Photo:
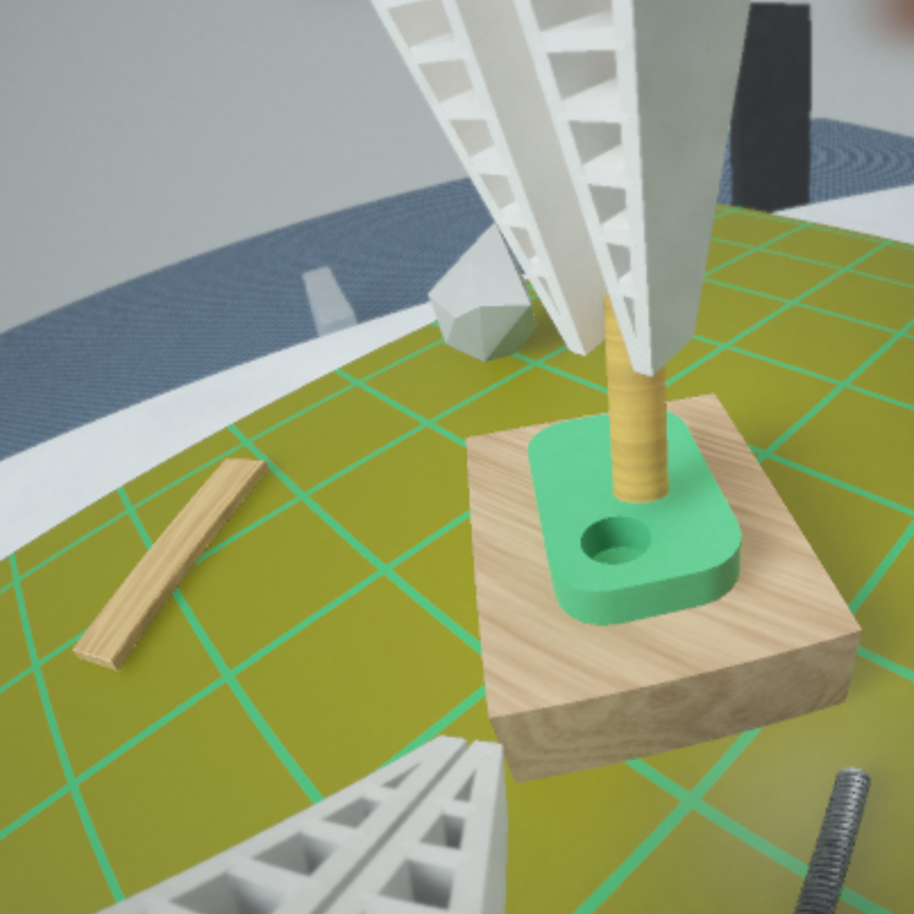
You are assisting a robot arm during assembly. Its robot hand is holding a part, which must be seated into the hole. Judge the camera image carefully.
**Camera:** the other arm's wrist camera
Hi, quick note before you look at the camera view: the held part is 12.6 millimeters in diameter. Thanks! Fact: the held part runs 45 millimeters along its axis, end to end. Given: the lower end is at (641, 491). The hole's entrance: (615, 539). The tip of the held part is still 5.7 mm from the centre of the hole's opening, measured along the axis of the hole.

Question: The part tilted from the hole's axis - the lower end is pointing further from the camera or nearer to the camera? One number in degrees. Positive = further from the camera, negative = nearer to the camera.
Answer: -16

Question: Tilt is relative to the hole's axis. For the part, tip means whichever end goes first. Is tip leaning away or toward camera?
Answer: toward

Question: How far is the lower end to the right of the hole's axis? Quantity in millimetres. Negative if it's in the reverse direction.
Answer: 6.8

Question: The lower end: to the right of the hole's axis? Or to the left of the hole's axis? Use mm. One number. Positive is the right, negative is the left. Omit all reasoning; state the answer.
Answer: 6.8

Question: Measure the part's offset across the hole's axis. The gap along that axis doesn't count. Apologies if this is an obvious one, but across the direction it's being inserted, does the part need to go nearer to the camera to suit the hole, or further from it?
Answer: nearer

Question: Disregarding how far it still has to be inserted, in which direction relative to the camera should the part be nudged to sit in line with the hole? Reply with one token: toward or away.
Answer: toward

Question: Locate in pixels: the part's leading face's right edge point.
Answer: (668, 490)

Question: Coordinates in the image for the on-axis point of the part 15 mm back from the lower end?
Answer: (638, 429)

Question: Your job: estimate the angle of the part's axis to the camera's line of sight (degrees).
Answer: 68°

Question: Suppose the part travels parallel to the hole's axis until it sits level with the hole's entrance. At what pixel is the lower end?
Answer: (643, 510)

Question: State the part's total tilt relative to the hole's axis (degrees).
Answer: 16°
